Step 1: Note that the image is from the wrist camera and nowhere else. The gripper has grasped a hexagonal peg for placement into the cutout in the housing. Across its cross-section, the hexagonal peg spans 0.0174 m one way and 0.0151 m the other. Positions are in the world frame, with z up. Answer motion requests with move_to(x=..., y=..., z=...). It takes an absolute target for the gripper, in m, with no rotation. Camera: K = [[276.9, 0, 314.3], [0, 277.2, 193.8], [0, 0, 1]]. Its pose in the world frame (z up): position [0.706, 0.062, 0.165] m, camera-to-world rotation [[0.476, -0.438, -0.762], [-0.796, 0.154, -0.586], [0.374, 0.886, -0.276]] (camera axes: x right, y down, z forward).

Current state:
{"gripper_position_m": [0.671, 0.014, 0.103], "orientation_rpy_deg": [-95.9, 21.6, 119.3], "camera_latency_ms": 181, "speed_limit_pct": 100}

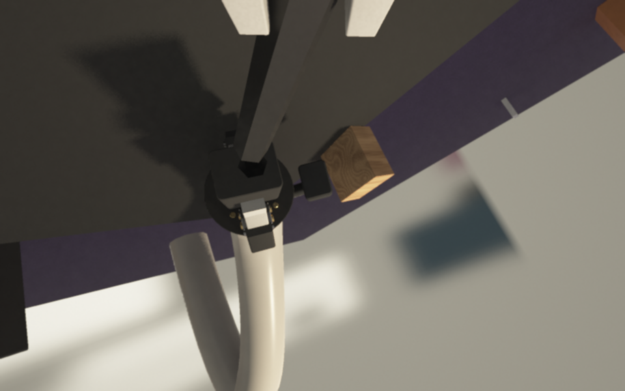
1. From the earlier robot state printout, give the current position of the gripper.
[0.671, 0.014, 0.103]

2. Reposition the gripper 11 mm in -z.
move_to(x=0.671, y=0.014, z=0.092)

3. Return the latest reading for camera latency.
181 ms

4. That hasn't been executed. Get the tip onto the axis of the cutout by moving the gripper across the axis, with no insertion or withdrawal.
move_to(x=0.671, y=0.014, z=0.103)
